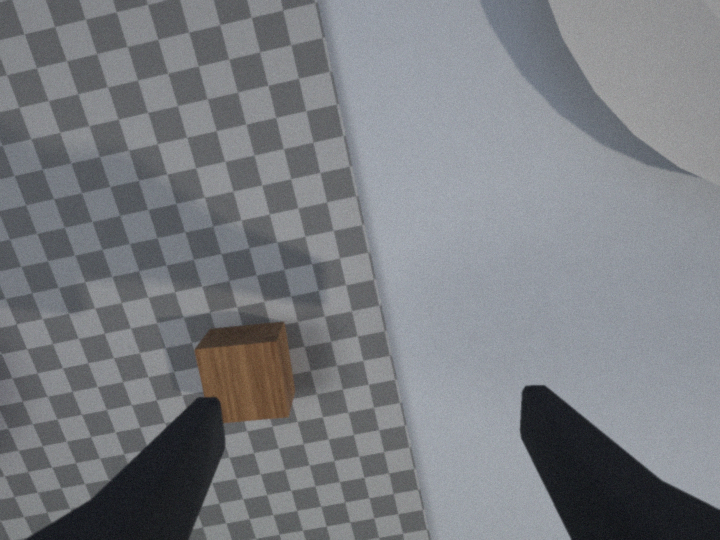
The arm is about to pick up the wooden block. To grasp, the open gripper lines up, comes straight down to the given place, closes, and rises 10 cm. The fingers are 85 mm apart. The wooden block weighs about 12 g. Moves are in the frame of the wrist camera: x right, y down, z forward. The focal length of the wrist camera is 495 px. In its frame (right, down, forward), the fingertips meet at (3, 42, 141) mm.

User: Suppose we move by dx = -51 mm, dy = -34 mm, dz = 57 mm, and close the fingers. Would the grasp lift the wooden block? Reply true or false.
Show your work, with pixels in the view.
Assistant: Open fingertips: (134, 293) and (346, 284)
Their height above the table: 3 mm
Way in: clear.
Between the pads: nothing. They close 7 mm to the side of it.
Answer: false

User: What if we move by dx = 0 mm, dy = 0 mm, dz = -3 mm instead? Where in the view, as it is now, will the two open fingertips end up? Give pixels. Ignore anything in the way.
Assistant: (219, 425) and (524, 414)

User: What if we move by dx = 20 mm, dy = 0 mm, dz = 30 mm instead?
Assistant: (305, 395) and (551, 386)
